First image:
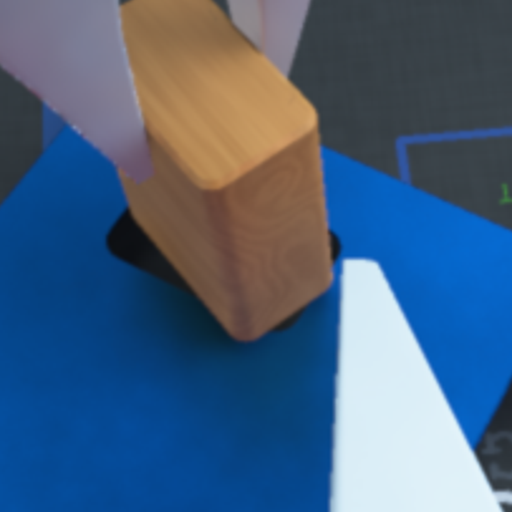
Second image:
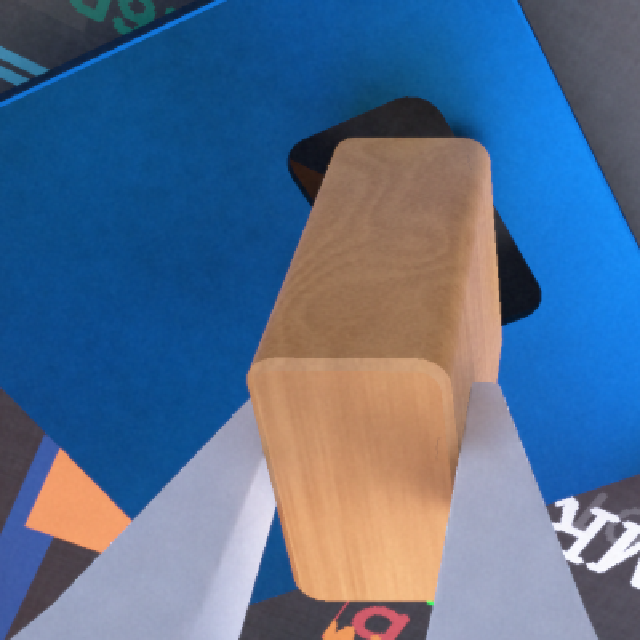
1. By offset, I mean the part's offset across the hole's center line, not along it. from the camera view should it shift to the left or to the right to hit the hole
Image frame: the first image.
to the left
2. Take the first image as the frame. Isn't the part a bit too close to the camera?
Yes
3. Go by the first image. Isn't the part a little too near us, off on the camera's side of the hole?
Yes
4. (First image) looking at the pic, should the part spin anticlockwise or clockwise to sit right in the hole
anticlockwise
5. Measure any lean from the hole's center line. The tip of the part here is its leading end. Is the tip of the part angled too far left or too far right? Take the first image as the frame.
Too far right
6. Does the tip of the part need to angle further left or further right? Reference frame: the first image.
Further left
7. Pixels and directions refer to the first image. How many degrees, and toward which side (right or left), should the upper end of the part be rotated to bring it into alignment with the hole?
1.9° to the right
